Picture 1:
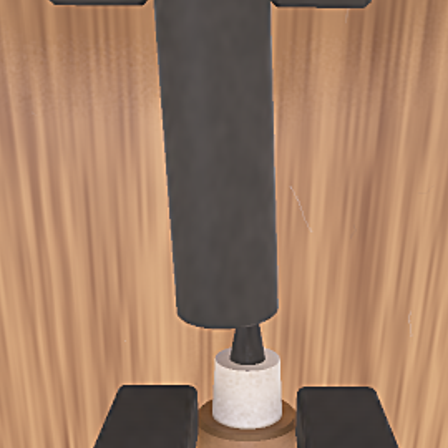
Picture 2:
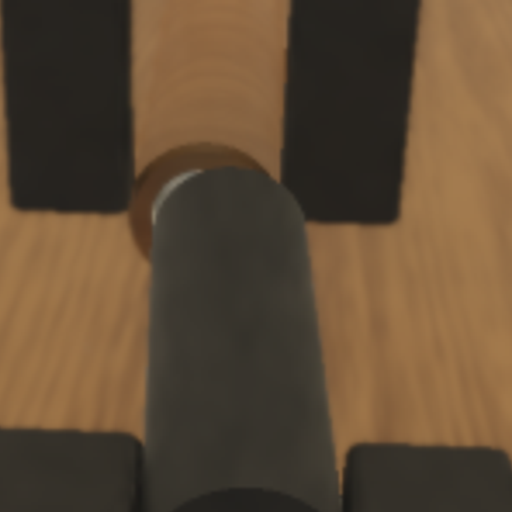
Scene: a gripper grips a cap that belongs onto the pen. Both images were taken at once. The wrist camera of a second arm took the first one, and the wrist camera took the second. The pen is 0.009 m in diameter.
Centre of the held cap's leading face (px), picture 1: [227, 311]
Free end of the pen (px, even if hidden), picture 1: [247, 320]
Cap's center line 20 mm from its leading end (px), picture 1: [218, 133]
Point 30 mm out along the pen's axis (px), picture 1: [250, 60]
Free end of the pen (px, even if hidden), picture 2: [198, 286]
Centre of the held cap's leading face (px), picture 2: [229, 237]
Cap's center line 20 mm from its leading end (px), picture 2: [235, 366]
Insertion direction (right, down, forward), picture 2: [0.04, -0.52, 0.85]
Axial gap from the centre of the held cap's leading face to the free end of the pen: 3 mm
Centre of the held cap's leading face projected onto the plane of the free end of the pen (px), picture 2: [230, 219]
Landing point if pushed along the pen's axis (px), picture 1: [227, 337]
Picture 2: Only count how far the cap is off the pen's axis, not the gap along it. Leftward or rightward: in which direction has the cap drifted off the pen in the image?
Rightward
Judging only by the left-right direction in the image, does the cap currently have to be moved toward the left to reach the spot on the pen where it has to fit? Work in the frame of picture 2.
Yes
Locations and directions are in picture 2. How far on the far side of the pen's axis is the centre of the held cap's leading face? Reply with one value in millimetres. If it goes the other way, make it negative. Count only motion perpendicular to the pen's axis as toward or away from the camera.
-6
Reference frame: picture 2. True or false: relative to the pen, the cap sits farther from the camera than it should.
False
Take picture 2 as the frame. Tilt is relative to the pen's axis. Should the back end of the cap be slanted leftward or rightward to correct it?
It should be slanted leftward.
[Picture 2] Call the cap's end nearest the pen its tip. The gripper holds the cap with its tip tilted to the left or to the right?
The tip is tilted to the left.
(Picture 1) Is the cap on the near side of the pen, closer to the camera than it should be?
Yes
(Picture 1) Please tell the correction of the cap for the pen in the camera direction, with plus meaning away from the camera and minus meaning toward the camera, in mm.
+6 mm
